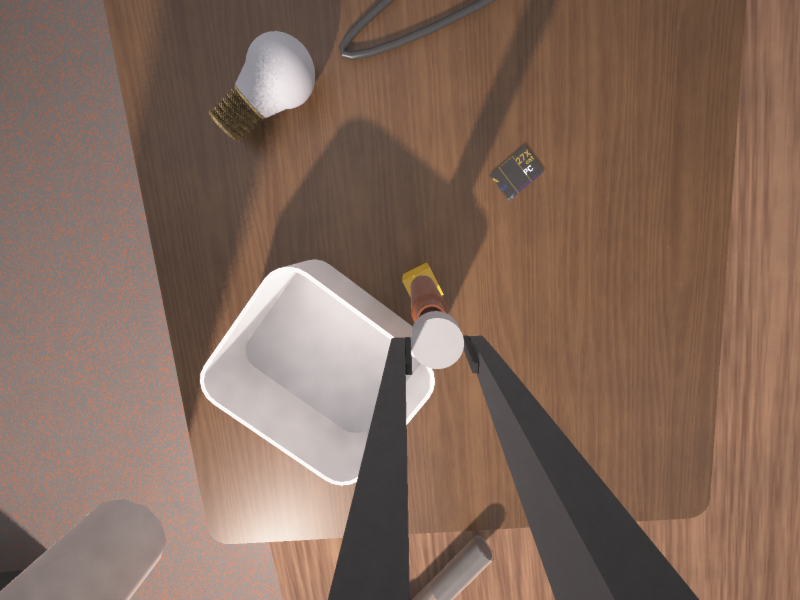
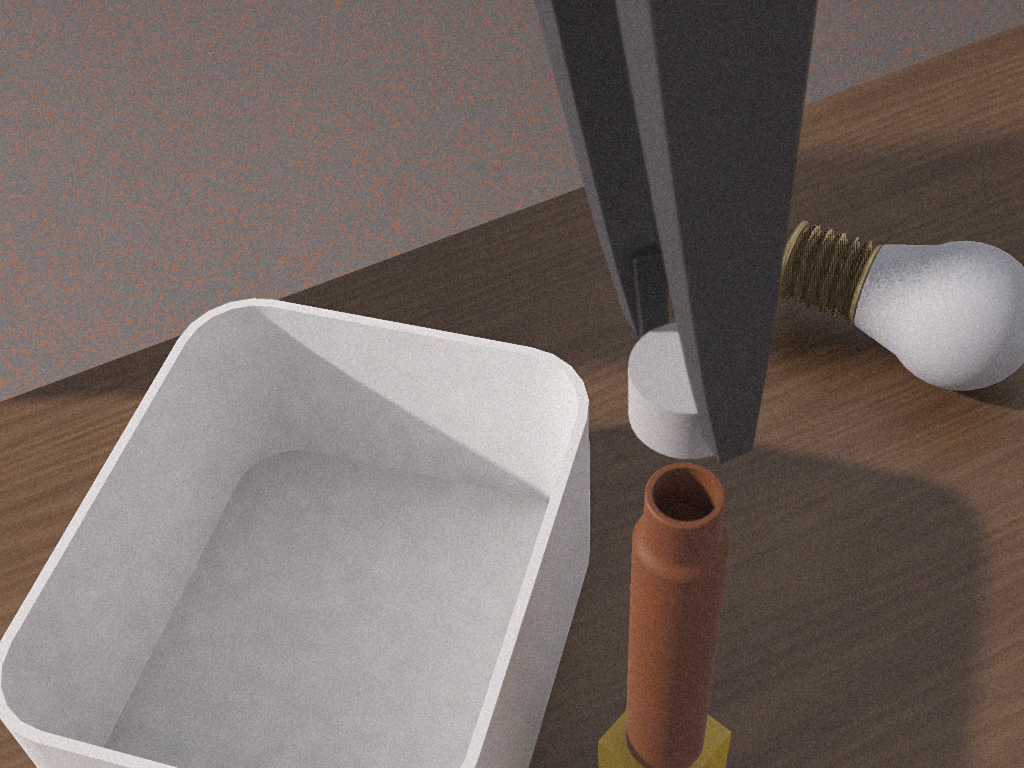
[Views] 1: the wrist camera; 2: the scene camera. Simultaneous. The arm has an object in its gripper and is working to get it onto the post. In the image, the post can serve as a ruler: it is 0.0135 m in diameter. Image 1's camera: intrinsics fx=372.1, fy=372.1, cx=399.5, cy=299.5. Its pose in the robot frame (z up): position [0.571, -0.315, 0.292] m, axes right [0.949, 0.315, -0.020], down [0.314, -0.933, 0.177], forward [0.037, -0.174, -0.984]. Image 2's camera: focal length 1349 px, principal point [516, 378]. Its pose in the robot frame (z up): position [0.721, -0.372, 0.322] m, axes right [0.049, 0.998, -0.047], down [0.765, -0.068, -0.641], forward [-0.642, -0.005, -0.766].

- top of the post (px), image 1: [431, 319]
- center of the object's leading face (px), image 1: [435, 334]
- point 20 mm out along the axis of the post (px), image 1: [435, 331]
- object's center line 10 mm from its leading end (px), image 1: [437, 342]
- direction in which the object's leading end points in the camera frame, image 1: [0.04, -0.19, 0.98]
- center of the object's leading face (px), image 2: [687, 413]
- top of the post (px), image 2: [685, 494]
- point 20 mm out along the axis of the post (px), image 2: [691, 420]
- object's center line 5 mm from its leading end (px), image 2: [688, 392]
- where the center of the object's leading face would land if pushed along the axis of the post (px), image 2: [680, 495]
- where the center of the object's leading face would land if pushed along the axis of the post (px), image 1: [431, 320]
